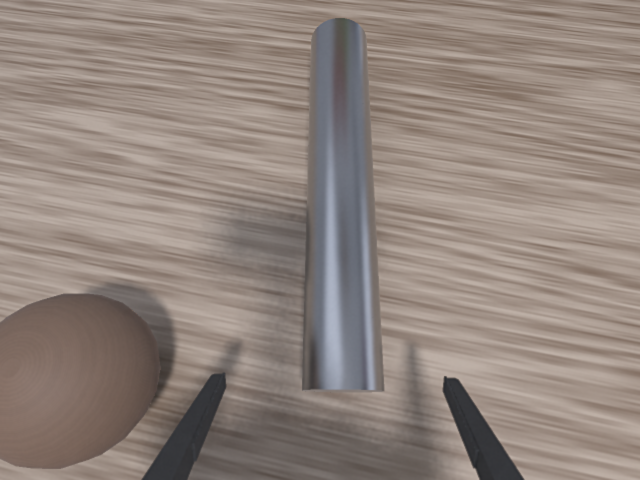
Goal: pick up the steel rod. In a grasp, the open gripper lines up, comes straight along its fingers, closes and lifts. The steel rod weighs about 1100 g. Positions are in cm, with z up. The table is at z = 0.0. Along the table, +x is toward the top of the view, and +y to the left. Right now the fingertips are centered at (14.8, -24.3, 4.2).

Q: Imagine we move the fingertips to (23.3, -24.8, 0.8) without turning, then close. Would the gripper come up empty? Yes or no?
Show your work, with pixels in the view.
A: Open fingertips: (268, 197) and (411, 197)
Their height above the table: 0.8 cm
Way in: clear.
The fingers overlap it by 3.2 cm from their tips.
Width at the pads: 3.0 cm
Once gripped, the pads press on it head-on.
Weight: about 1100 g
Center of mass: (340, 183)
The pads can hold that.
Answer: No

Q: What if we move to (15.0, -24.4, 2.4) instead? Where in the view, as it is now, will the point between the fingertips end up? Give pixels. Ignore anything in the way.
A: (333, 377)

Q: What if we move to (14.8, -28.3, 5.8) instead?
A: (476, 377)

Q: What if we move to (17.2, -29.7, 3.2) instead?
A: (481, 311)

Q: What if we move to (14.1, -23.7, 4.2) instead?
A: (312, 405)
